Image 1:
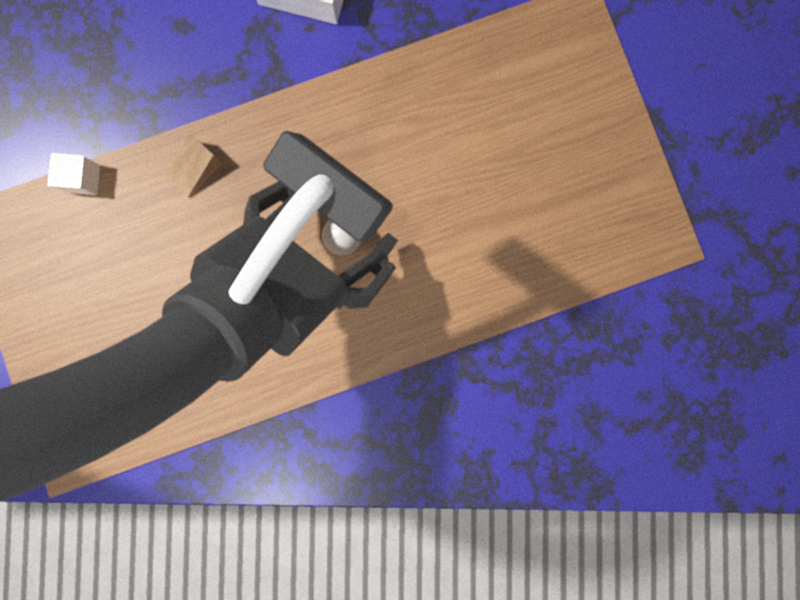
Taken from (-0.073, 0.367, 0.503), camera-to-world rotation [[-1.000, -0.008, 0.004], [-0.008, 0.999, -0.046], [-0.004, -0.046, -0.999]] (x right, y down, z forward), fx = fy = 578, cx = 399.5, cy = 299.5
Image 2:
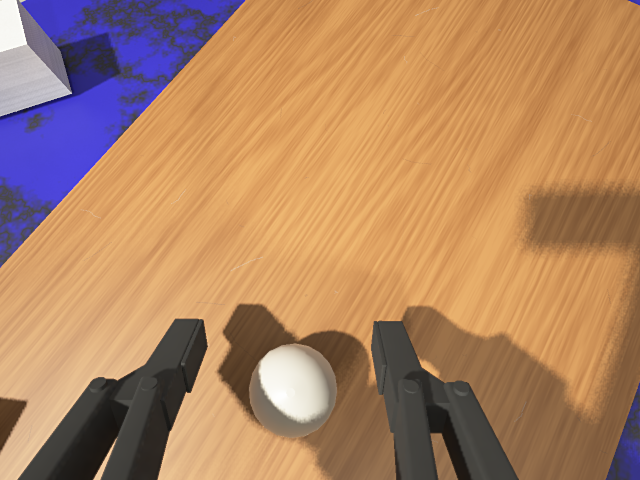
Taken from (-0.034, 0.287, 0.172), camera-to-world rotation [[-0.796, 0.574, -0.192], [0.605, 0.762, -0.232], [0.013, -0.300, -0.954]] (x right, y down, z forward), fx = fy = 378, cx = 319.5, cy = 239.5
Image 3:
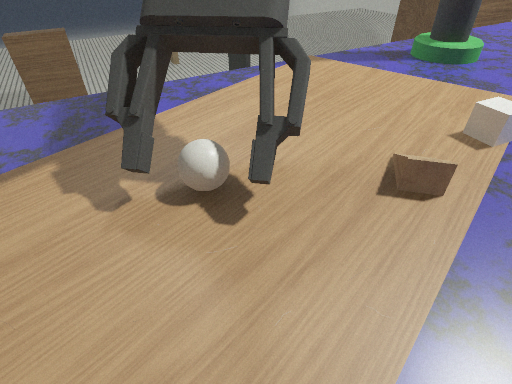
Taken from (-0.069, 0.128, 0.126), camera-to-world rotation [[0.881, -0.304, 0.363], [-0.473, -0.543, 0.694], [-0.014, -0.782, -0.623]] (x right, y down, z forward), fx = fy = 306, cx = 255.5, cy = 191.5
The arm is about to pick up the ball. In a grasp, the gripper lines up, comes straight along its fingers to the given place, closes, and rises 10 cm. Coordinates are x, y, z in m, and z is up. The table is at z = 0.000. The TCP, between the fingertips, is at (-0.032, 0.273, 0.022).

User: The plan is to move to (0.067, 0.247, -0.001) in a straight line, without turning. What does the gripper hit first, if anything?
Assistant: The ball
